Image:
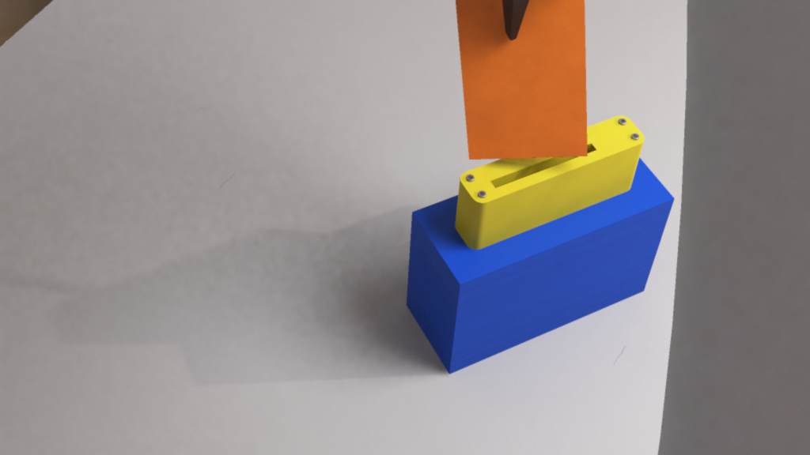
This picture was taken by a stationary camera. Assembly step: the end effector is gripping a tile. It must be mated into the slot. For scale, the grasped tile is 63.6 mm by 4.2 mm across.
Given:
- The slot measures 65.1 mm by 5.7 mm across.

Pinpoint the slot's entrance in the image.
[544, 165]

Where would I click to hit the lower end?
[527, 156]

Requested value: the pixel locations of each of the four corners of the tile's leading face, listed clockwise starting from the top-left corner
[469, 155], [587, 152], [587, 156], [469, 159]

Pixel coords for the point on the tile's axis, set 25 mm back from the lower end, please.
[525, 115]

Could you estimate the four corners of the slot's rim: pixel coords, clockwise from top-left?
[490, 181], [591, 143], [596, 149], [495, 188]

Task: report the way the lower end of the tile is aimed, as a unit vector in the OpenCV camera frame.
[0.10, 0.82, 0.56]

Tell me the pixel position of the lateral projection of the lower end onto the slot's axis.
[546, 155]

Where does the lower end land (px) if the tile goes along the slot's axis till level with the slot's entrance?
[526, 166]

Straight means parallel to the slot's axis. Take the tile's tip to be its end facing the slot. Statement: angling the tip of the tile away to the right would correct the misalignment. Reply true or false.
false

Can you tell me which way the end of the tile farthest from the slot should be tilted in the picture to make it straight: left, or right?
Right

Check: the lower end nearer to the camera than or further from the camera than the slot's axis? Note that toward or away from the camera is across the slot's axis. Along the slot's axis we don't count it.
nearer

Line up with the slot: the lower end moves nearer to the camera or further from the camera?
further

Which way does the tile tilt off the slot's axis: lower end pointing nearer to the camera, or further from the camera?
nearer

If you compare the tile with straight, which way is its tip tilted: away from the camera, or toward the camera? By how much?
Toward the camera, 15 degrees

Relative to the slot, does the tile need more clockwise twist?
No.

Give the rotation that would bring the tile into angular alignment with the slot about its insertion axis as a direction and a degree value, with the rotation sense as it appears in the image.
anticlockwise 33 deg

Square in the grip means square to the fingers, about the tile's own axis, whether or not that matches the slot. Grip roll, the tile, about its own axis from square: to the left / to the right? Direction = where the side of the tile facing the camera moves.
left

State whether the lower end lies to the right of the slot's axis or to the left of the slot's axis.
left

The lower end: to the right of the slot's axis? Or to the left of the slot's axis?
left
